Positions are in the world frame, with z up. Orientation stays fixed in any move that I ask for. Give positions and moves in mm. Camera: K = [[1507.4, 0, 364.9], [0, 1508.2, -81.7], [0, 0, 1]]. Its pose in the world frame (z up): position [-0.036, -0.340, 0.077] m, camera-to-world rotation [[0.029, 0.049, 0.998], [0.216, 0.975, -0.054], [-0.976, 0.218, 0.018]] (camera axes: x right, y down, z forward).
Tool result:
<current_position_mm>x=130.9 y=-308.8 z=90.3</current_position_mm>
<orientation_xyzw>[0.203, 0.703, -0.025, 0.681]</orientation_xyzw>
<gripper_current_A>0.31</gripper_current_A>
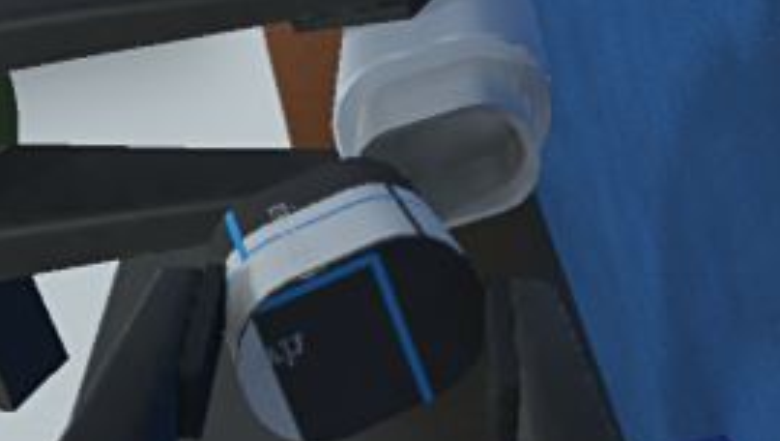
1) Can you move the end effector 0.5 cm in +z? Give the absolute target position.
x=130.9 y=-308.8 z=95.3
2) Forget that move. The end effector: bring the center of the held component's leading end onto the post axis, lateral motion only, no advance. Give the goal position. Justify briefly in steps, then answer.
Now at x=130.9 y=-308.8 z=90.3
Move by x=-2.2 y=-2.9 z=-16.9
x: 130.9 - 2.2 = 128.7
y: -308.8 - 2.9 = -311.7
z: 90.3 - 16.9 = 73.4
So: x=128.7 y=-311.7 z=73.4
